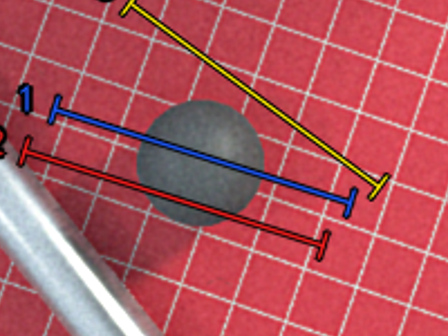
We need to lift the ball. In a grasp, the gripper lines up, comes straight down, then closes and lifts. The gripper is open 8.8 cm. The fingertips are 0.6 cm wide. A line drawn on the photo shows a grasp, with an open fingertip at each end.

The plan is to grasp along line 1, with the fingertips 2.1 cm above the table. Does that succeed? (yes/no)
yes
